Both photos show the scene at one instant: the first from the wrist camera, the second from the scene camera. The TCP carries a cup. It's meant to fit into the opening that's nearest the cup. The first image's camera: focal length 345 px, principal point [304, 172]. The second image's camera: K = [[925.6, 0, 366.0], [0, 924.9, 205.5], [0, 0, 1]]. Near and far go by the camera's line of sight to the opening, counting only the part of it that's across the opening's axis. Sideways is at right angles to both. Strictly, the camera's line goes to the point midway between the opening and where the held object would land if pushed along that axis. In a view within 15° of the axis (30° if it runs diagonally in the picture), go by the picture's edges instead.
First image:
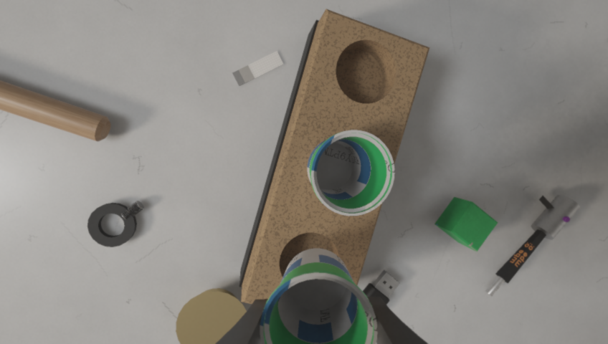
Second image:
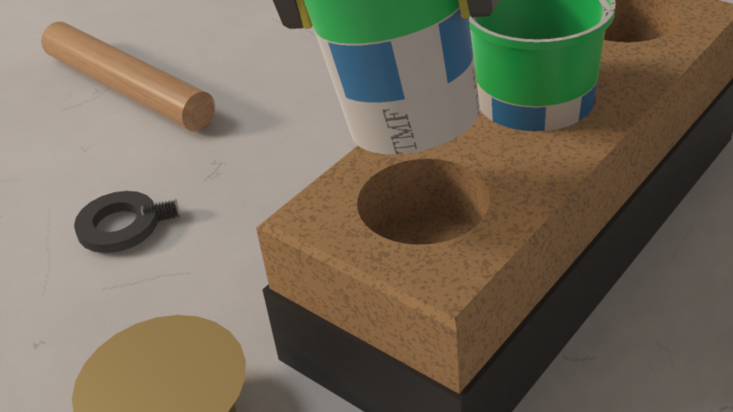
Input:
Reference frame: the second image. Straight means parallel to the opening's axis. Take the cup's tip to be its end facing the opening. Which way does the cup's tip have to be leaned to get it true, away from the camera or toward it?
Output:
Away
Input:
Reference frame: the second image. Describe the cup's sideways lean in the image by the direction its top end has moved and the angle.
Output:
Left, 8°
